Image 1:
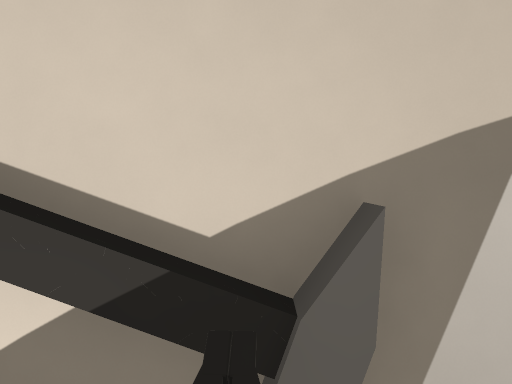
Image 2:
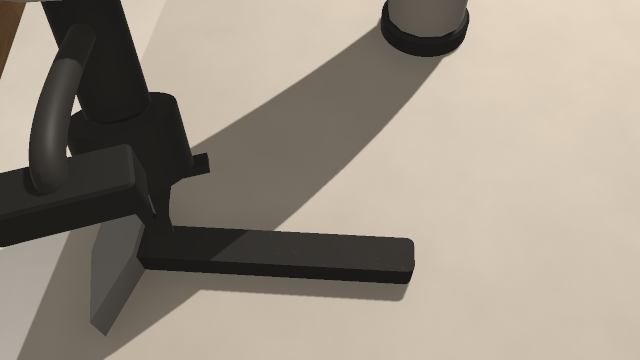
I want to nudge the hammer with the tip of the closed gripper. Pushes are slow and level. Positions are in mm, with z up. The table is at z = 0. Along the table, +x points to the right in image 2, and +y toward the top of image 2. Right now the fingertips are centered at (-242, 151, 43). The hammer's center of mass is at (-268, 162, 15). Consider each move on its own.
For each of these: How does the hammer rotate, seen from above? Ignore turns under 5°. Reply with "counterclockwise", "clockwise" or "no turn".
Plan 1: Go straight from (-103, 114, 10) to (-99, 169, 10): counterclockwise
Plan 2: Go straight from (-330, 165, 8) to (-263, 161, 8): no turn
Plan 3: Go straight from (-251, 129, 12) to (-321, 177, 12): clockwise
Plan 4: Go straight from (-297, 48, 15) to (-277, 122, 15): no turn
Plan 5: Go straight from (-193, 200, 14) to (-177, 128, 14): clockwise
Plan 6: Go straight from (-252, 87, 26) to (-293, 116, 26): clockwise
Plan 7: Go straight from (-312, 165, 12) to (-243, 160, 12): no turn
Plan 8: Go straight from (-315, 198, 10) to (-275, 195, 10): clockwise
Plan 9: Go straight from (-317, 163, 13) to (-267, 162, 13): no turn
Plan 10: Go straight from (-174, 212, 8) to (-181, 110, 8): clockwise
